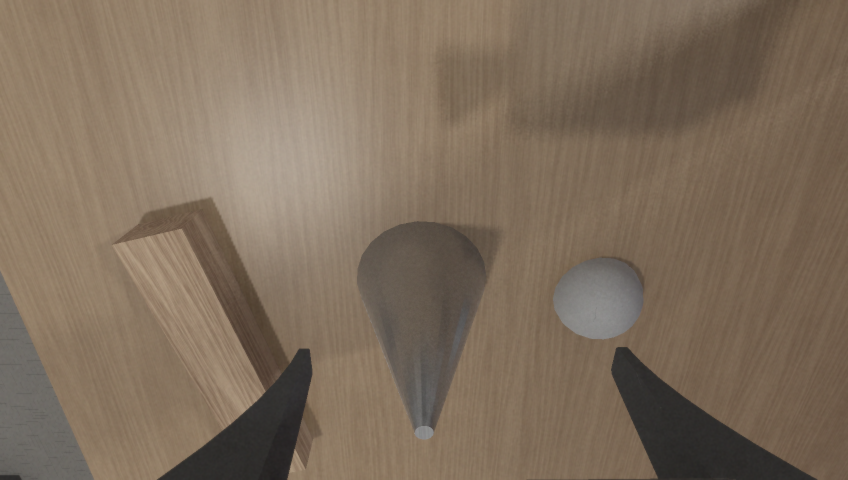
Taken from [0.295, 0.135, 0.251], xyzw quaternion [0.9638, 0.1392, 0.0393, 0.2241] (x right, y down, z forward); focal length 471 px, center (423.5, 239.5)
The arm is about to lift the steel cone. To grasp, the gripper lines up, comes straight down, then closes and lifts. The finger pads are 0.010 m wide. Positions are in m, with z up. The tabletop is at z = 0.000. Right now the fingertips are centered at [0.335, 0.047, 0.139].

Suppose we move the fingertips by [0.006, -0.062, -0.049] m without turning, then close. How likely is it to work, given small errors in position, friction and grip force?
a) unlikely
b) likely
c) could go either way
c
